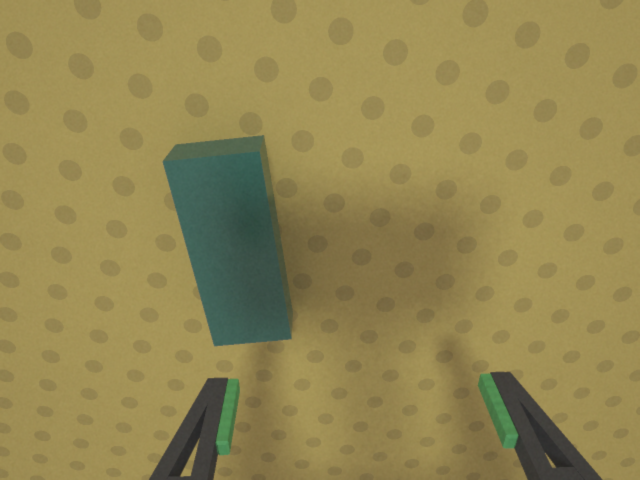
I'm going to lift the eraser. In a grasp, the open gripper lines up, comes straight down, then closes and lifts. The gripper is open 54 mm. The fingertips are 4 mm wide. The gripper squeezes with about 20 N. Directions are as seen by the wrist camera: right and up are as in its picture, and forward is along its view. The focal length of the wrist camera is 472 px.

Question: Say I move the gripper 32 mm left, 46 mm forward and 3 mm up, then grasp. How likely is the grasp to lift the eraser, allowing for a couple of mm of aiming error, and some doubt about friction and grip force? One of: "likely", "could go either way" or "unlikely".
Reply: could go either way

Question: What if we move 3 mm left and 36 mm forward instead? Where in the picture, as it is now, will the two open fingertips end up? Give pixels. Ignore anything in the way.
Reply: [249, 347] and [427, 343]

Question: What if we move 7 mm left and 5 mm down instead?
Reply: [210, 405] and [449, 400]

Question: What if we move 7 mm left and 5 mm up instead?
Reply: [207, 361] and [446, 356]

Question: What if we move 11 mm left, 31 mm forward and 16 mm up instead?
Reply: [221, 294] and [406, 291]
